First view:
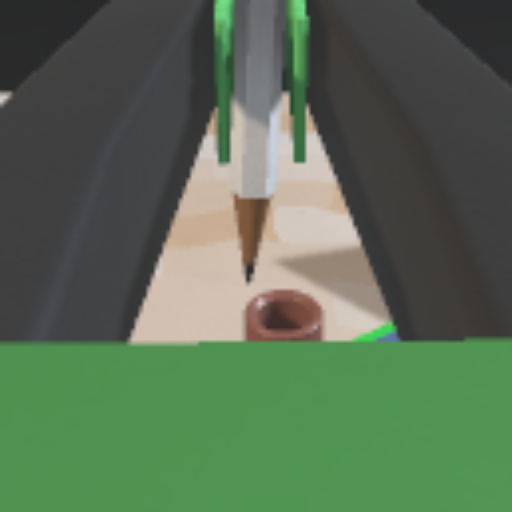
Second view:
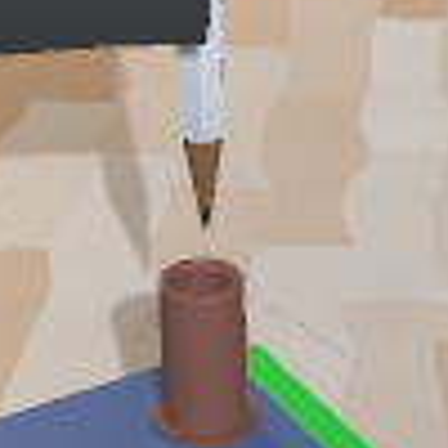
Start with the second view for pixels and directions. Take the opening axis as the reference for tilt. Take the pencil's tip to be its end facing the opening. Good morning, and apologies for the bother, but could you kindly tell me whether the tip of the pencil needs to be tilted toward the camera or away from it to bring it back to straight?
Toward
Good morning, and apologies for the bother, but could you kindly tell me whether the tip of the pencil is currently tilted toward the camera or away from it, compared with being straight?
Away
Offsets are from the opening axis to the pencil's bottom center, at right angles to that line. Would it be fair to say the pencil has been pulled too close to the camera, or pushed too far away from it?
pushed
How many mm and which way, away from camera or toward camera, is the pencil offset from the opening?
6 mm away from the camera.
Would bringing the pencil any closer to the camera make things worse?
No
